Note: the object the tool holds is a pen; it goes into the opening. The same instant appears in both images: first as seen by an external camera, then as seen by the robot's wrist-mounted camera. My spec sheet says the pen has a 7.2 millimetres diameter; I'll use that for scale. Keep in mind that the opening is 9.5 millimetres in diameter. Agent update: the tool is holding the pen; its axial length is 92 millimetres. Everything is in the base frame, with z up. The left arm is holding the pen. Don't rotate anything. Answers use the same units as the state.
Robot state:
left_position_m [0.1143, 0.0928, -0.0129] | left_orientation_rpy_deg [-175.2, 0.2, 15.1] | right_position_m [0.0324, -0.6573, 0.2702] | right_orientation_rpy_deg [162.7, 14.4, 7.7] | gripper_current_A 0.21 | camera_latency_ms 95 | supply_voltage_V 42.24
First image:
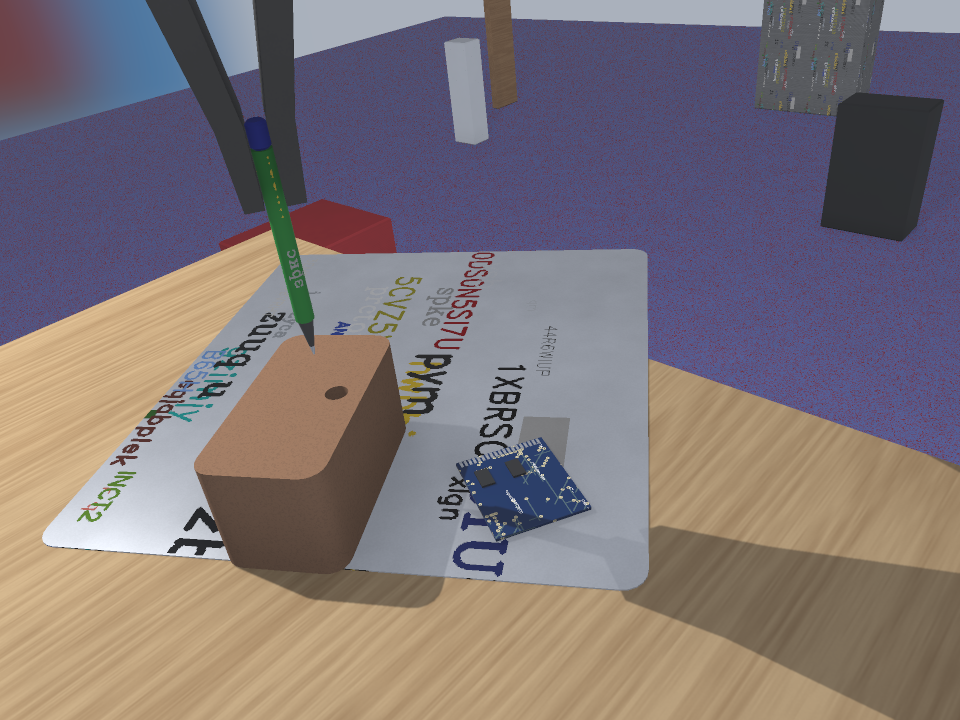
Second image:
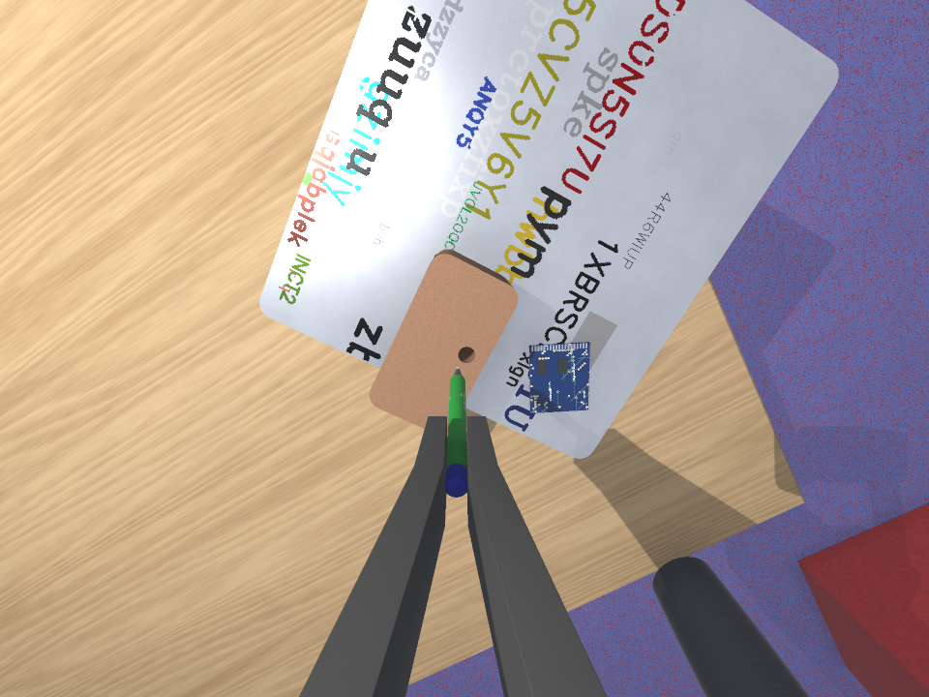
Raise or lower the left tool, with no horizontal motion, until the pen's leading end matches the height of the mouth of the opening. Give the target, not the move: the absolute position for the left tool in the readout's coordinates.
[0.1143, 0.0928, -0.0330]

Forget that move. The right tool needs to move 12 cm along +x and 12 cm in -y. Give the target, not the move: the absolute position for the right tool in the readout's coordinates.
[0.1524, -0.7773, 0.2702]
